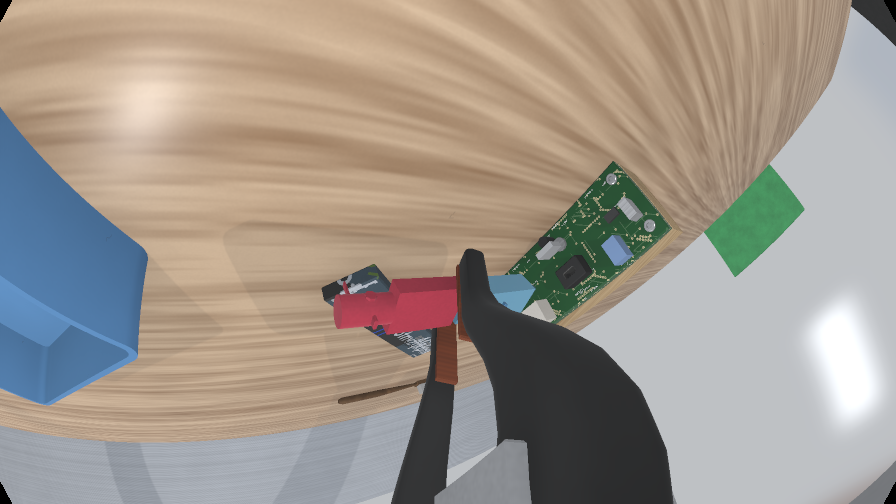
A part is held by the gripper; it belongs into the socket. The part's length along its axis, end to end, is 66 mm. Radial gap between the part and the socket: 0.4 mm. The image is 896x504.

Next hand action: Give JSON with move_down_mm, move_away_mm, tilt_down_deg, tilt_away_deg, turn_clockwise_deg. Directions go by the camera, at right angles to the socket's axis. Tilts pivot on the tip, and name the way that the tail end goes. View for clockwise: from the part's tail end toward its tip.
{"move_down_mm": -5.4, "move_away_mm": -1.6, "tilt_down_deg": 0, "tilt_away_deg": -2, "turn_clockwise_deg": 16}
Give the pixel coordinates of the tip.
(531, 291)
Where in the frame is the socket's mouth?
(569, 272)
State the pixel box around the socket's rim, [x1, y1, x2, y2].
[563, 265, 576, 279]
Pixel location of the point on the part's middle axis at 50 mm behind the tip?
(399, 307)
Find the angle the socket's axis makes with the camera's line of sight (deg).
31°
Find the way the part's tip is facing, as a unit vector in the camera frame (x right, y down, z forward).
[0.82, 0.00, 0.58]
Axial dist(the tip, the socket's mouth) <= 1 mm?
no
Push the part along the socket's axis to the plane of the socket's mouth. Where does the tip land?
(567, 286)
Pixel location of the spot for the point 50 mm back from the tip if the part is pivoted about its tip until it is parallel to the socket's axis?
(403, 308)
